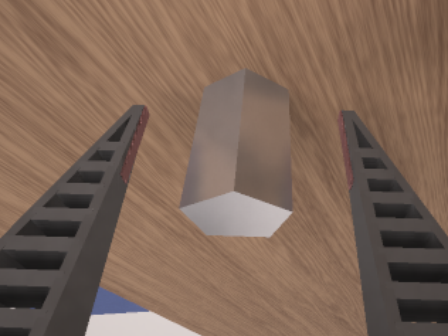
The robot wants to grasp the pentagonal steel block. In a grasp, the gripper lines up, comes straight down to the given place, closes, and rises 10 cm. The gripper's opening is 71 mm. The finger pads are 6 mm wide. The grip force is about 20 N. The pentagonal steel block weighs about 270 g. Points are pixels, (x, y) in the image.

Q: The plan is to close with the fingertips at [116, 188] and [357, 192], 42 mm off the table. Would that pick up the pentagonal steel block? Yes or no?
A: No
